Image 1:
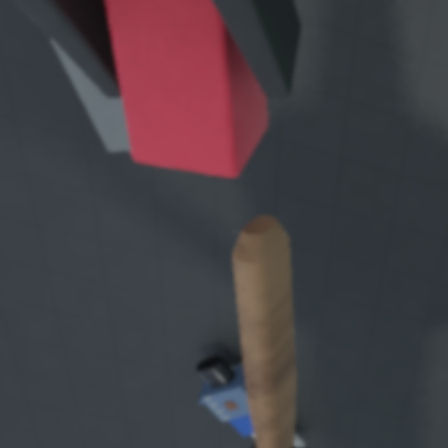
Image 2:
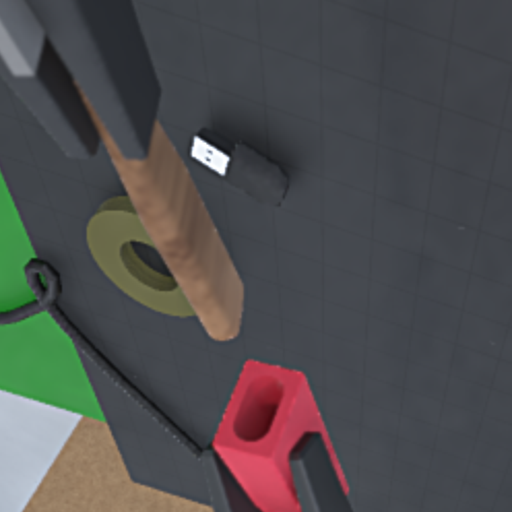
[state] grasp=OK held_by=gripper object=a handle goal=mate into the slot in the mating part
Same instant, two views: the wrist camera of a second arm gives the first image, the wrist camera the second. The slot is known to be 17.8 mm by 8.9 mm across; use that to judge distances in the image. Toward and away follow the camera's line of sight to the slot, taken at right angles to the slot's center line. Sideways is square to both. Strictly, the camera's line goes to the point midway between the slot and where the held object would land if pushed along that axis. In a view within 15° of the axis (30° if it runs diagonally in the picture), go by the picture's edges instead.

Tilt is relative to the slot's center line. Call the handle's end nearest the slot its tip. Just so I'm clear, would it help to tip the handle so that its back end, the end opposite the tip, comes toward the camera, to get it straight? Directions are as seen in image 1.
No
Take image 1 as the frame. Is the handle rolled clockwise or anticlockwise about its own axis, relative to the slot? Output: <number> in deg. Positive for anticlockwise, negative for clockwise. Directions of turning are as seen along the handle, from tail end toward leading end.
12
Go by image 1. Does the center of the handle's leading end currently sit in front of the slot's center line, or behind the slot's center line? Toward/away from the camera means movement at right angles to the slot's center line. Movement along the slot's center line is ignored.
behind
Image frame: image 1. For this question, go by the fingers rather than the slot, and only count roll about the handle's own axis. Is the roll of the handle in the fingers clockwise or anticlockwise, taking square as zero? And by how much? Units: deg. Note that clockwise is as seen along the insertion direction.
0°
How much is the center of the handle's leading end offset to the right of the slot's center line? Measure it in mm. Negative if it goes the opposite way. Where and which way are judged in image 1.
7.4
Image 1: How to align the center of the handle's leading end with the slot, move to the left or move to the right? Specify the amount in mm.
left, 7.4 mm
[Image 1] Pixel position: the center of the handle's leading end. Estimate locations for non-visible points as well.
(259, 225)
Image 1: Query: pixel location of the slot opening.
(205, 142)
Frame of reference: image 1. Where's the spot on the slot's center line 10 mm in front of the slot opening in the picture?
(212, 204)
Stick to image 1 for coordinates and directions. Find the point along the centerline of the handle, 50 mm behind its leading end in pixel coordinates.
(276, 443)
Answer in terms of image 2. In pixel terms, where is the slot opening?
(258, 408)
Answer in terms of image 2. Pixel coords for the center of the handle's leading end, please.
(231, 319)
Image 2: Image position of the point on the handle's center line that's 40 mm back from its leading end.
(154, 176)
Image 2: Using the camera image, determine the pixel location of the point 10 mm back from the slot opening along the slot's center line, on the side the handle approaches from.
(246, 385)
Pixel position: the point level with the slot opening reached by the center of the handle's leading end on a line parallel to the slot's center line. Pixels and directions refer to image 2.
(254, 365)
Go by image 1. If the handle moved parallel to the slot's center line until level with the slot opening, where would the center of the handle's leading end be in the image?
(252, 125)
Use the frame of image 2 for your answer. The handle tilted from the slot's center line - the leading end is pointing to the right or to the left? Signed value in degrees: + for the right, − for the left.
1
